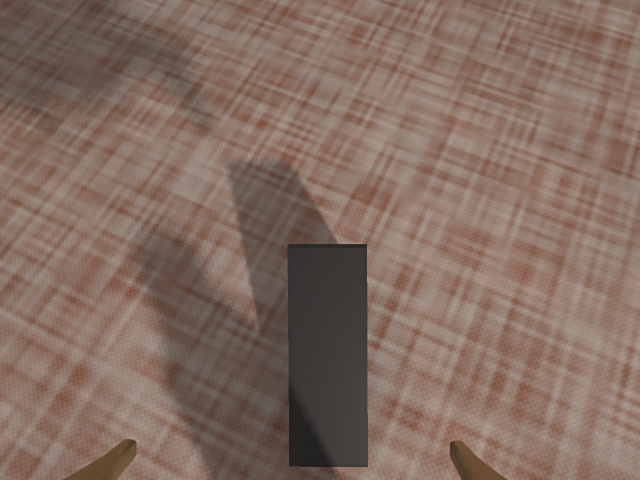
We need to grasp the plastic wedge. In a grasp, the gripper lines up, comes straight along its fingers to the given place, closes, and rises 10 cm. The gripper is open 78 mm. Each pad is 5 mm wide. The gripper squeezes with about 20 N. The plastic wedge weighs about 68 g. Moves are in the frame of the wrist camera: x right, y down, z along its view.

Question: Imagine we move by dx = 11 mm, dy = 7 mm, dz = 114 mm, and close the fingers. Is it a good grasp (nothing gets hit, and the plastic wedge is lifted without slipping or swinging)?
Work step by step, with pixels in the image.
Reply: Open fingertips: (245, 365) and (412, 365)
Their height above the table: 7 mm
Way in: clear.
The fingers overlap it by 16 mm from their tips.
Width at the pads: 34 mm
Once gripped, the pads press on it head-on.
Weight: about 68 g
Center of mass: (327, 332)
The pads can hold that.
Answer: Yes

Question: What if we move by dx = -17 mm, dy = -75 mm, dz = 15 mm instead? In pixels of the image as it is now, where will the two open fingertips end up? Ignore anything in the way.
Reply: (93, 158) and (373, 156)

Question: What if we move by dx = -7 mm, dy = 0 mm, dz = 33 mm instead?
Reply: (151, 405) and (400, 406)

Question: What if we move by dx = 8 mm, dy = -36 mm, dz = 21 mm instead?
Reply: (190, 294) and (459, 293)
